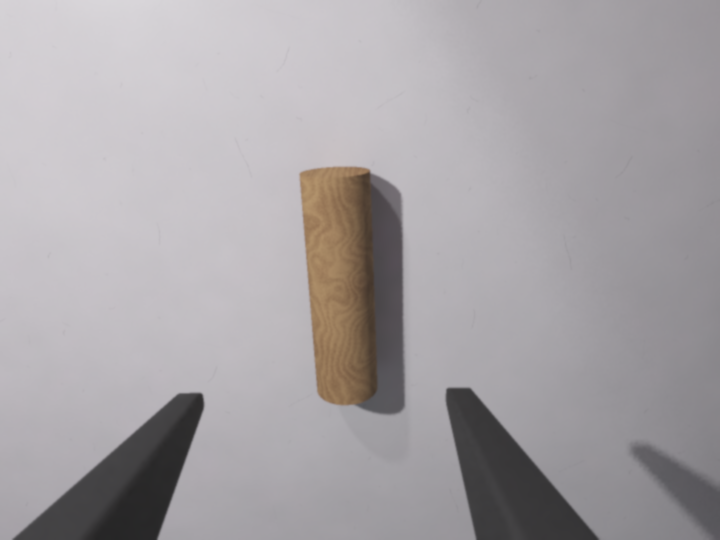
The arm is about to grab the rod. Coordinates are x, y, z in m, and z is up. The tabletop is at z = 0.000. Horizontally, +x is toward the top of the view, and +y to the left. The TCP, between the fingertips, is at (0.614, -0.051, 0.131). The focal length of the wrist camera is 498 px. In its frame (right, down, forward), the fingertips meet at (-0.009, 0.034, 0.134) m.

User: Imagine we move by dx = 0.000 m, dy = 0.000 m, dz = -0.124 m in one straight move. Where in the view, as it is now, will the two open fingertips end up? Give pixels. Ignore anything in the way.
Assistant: (274, 255) and (403, 252)

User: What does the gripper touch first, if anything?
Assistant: Nothing

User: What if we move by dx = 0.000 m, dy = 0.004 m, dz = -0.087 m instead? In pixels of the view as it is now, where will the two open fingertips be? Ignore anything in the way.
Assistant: (252, 281) and (402, 279)

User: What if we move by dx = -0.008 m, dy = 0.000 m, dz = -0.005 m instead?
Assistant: (212, 413) and (440, 408)

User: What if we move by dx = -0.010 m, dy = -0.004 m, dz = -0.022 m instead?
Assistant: (238, 387) and (443, 382)

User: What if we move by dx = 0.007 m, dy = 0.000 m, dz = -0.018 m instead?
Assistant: (219, 344) and (436, 340)

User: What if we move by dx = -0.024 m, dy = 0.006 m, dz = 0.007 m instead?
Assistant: (183, 491) and (423, 486)

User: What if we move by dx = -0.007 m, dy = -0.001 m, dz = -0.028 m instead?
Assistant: (232, 368) and (431, 364)
